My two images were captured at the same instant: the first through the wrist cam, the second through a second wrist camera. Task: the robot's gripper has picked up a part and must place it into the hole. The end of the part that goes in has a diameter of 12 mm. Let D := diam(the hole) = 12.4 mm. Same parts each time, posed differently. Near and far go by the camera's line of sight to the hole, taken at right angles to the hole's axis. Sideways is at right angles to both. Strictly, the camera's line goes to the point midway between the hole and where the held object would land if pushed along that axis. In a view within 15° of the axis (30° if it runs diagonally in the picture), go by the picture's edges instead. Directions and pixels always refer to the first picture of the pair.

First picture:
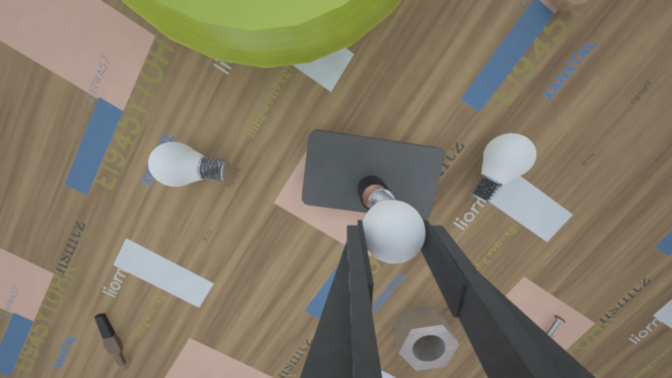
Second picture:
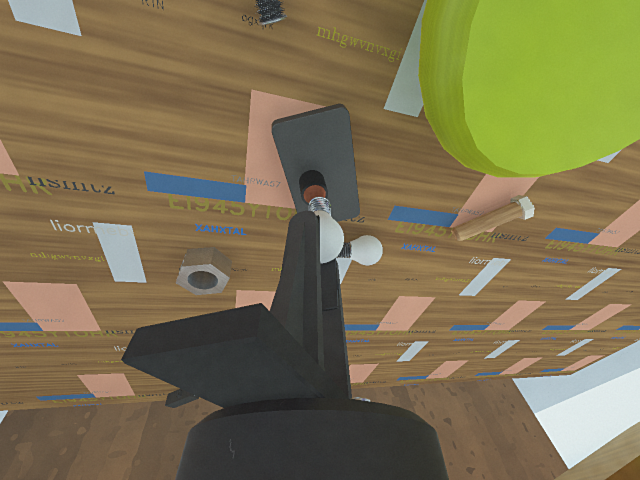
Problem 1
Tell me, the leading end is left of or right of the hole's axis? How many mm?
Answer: 1.6 mm right
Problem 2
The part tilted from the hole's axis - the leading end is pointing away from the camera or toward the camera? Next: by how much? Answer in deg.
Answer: 6.6° toward
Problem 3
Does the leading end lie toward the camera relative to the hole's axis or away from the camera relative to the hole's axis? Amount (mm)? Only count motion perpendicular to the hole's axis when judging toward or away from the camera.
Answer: 0.4 mm toward
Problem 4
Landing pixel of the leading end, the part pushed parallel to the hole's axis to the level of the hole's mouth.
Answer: (377, 194)
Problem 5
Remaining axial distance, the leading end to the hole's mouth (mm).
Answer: 9.1 mm

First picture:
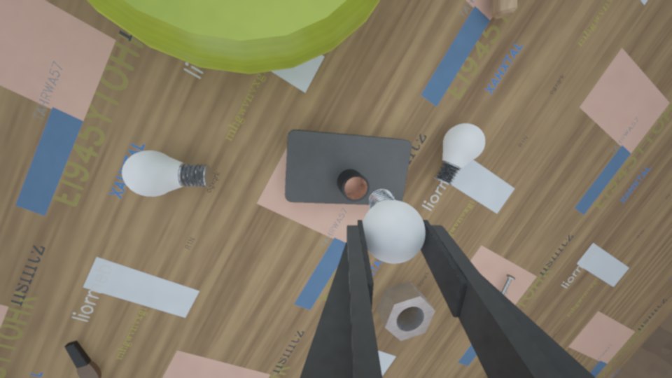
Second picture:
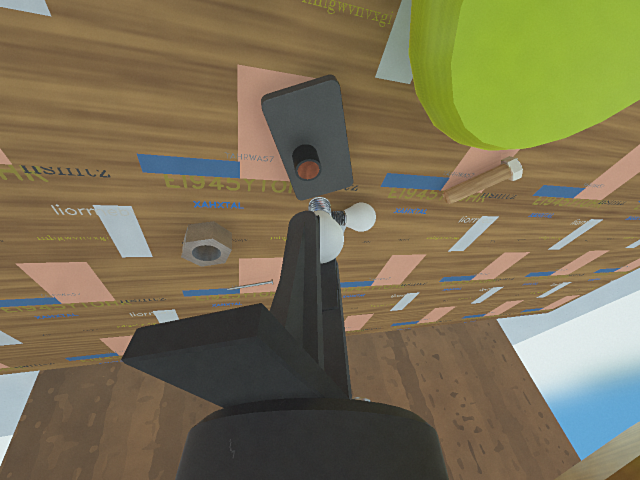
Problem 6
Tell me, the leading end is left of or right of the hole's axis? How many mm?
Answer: 5.8 mm right
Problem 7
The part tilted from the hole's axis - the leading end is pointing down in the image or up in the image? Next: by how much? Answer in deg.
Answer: 7.3° up
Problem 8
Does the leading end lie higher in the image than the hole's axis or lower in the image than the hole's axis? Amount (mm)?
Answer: 0.4 mm higher
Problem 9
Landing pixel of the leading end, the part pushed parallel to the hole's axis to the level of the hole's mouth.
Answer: (366, 186)
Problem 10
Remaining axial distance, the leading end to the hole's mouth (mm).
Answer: 23.0 mm

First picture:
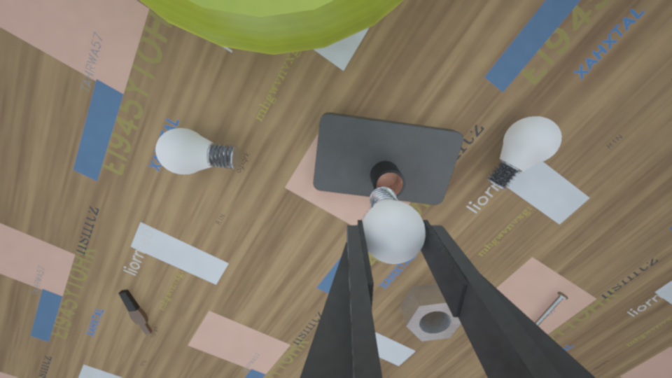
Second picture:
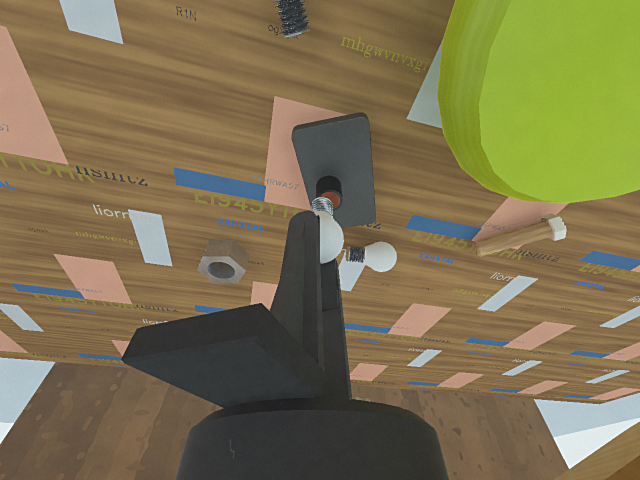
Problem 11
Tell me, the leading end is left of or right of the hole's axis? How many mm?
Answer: 5.4 mm left
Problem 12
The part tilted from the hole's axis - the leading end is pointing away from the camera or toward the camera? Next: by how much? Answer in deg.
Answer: 2.2° toward
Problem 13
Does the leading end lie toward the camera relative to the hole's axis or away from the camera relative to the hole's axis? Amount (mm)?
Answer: 0.6 mm away
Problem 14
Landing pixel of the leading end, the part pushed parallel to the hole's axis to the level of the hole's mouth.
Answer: (379, 190)
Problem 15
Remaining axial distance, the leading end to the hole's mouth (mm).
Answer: 8.5 mm

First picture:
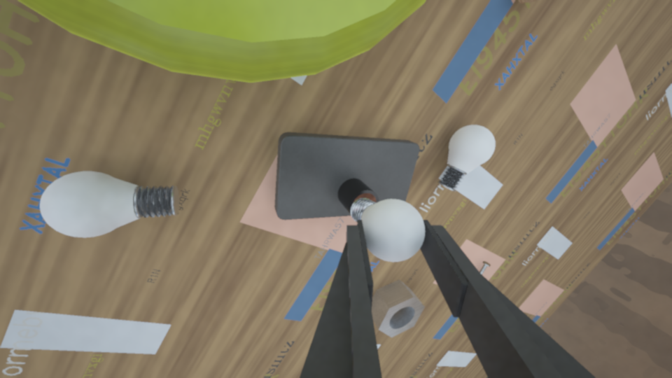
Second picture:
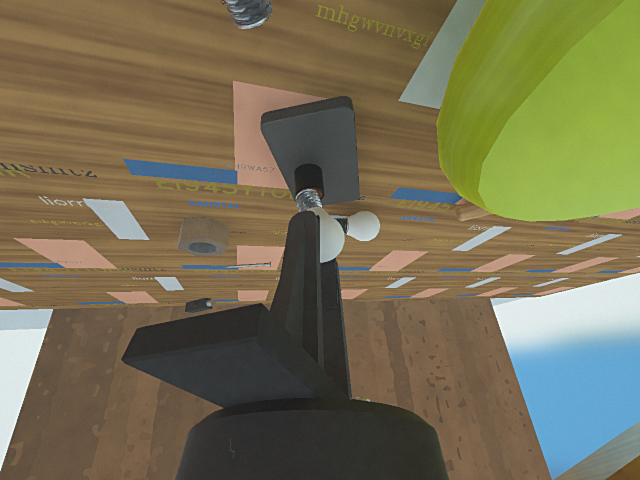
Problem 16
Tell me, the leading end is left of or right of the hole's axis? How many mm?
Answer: 2.3 mm left
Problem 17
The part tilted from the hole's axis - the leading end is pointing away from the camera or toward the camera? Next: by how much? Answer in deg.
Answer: 9.8° away
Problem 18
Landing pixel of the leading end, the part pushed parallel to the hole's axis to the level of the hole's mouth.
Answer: (360, 208)
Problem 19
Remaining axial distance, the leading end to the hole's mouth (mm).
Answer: 1.3 mm

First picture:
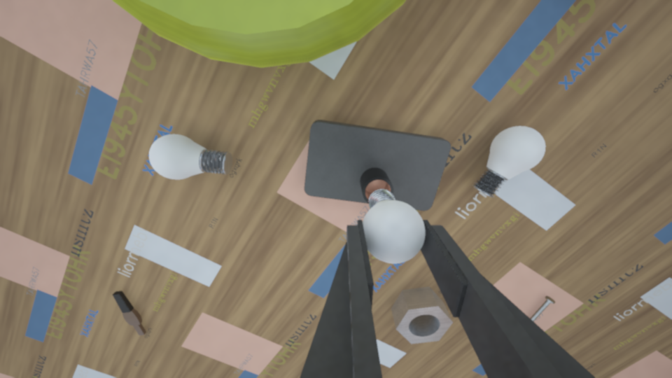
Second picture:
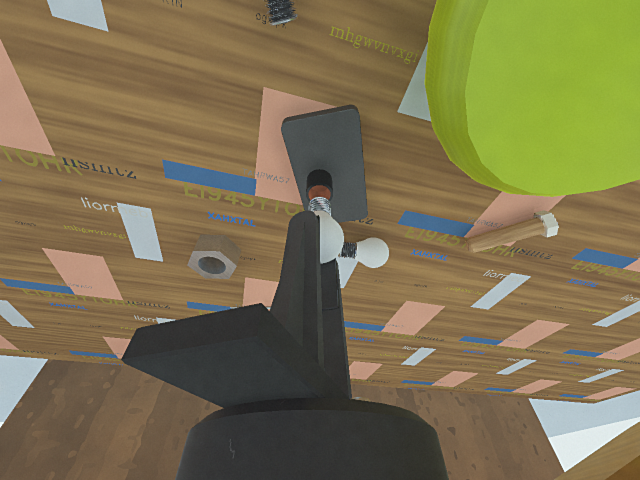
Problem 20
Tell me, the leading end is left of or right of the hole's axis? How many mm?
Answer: 0.0 mm
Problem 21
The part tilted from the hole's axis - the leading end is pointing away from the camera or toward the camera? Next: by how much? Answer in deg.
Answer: 0.0°
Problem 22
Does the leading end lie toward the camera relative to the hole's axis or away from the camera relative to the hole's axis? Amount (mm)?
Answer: 0.0 mm
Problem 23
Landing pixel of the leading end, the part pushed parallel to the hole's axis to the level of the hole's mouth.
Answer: (378, 191)
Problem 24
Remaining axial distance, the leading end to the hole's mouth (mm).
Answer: 9.7 mm

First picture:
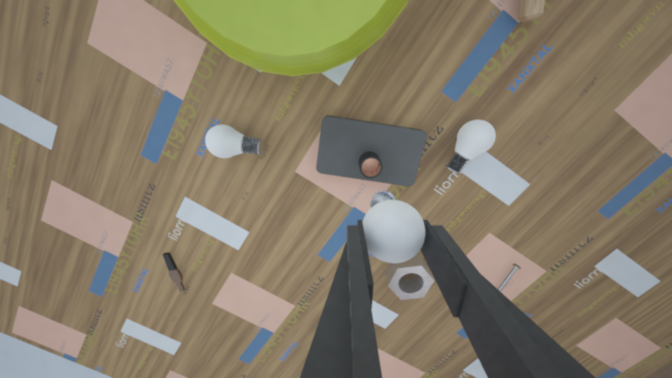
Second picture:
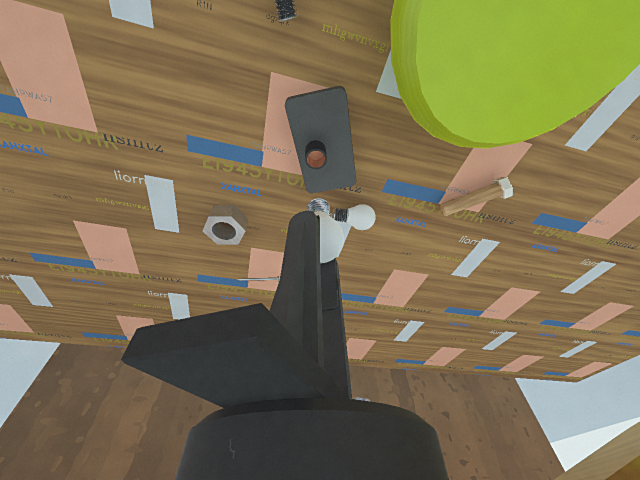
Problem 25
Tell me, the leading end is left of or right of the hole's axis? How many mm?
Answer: 0.0 mm
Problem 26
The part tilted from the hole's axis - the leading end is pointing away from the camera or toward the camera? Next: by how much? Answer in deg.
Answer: 0.0°
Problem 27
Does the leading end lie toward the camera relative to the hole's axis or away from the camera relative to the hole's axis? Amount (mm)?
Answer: 0.0 mm
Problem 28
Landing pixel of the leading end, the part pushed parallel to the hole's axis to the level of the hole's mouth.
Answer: (371, 167)
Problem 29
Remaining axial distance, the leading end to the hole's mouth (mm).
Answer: 56.6 mm
